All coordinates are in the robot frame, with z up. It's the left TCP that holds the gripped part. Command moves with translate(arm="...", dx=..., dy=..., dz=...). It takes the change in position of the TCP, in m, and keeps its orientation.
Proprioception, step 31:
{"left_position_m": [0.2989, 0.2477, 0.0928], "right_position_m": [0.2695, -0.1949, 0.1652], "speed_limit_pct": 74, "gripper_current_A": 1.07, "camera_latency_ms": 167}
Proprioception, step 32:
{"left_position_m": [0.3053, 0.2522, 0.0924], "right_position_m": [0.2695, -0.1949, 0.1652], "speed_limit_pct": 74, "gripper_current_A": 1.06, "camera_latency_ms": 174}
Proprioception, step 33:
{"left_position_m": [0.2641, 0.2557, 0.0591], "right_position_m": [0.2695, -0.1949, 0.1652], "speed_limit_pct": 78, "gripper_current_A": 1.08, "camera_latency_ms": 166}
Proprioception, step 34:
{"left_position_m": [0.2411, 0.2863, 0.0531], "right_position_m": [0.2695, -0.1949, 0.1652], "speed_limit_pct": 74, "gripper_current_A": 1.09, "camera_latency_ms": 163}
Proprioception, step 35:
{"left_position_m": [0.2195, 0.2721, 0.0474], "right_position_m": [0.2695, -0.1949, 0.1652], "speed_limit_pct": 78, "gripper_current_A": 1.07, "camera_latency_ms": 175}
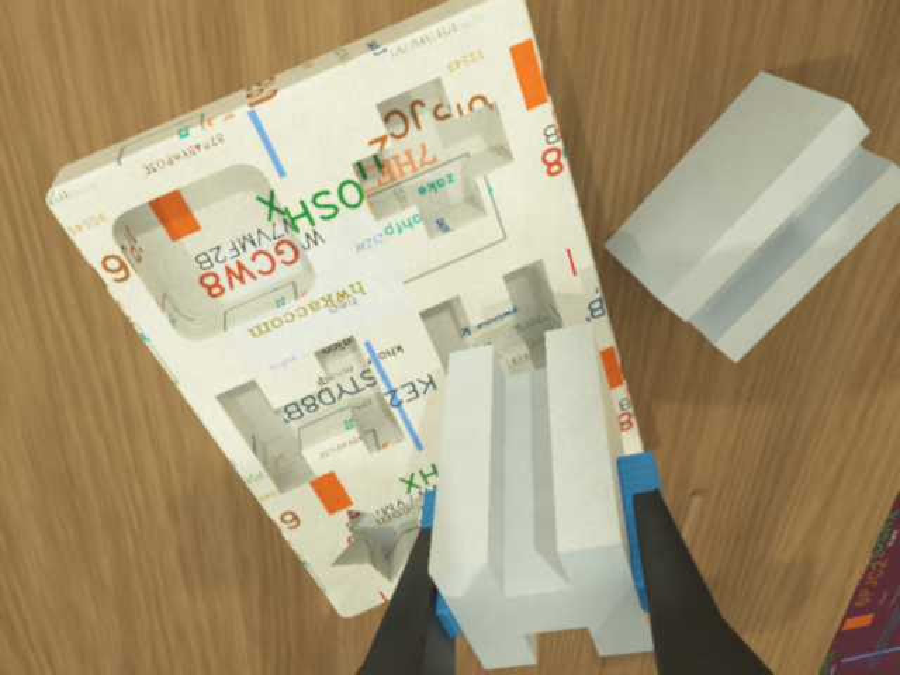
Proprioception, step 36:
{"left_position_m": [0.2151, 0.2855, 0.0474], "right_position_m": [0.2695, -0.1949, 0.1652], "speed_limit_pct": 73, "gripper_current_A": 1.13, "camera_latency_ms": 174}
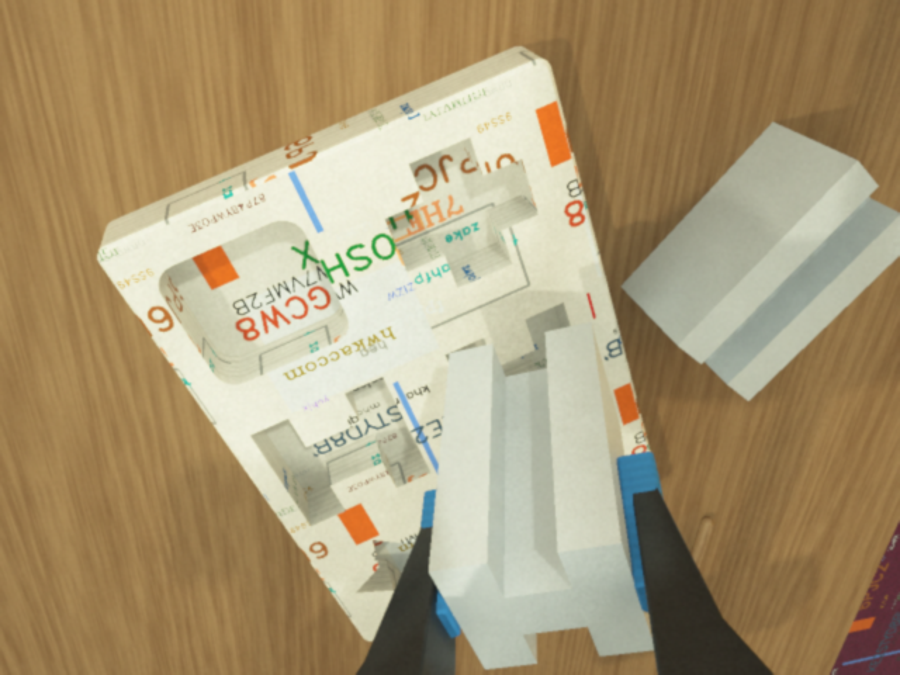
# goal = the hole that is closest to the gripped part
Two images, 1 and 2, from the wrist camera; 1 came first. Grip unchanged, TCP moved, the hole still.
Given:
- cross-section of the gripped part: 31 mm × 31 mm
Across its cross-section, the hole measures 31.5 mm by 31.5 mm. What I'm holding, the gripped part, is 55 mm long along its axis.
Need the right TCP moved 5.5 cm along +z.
translate(arm="right", dx=0.0000, dy=0.0000, dz=0.0550)

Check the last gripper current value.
1.13 A
